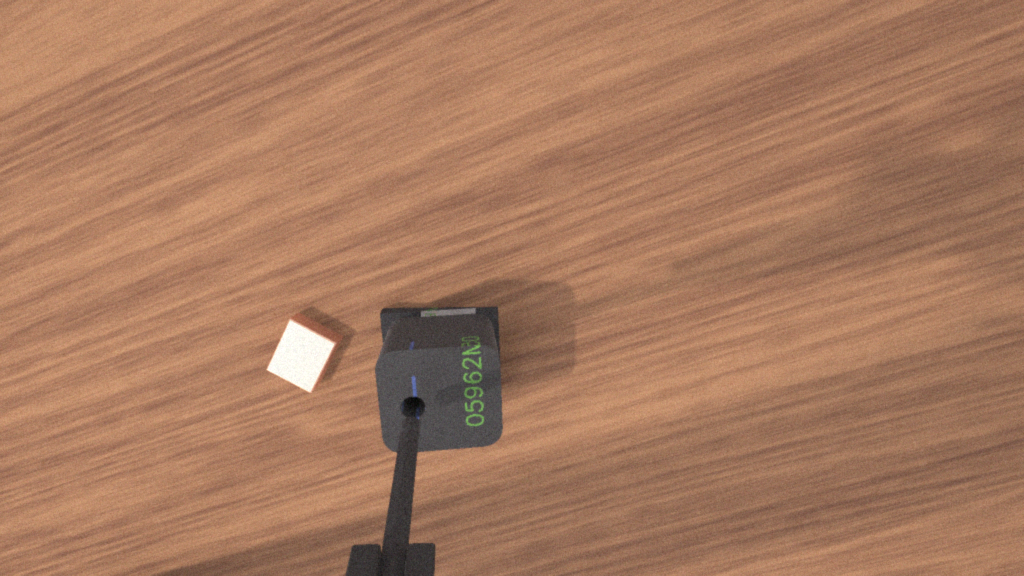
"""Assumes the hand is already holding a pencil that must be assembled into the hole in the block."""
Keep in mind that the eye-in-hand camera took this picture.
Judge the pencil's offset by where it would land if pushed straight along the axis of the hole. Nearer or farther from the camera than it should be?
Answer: farther
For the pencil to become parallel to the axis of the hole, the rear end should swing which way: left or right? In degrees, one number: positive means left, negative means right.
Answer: 1
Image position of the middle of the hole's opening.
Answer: [413, 407]
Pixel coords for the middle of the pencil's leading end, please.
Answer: [411, 423]
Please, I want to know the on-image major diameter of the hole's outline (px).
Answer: 24 px
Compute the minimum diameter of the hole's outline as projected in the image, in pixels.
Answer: 22 px
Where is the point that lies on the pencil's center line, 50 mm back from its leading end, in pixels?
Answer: [400, 509]
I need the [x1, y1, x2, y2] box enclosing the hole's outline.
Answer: [401, 396, 425, 418]
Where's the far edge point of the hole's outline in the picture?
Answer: [411, 418]
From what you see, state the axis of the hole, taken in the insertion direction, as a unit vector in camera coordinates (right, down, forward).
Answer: [-0.10, -0.26, 0.96]
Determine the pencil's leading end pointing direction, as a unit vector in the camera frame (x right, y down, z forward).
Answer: [-0.11, -0.28, 0.95]
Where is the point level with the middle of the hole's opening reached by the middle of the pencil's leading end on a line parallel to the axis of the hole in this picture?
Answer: [413, 409]
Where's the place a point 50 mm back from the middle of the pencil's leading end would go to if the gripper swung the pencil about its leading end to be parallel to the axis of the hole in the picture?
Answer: [397, 507]
